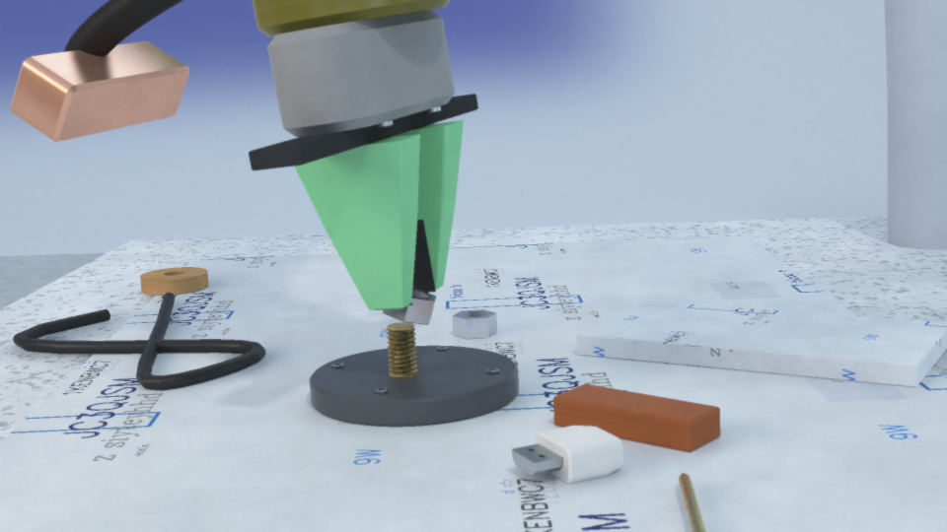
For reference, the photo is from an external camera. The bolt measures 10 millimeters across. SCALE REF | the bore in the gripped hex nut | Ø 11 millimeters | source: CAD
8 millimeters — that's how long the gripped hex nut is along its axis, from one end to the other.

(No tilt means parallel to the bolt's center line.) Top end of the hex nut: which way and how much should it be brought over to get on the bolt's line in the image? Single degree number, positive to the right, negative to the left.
-17°

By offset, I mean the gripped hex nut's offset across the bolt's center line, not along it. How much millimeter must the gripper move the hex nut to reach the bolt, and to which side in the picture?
2.2 mm to the left
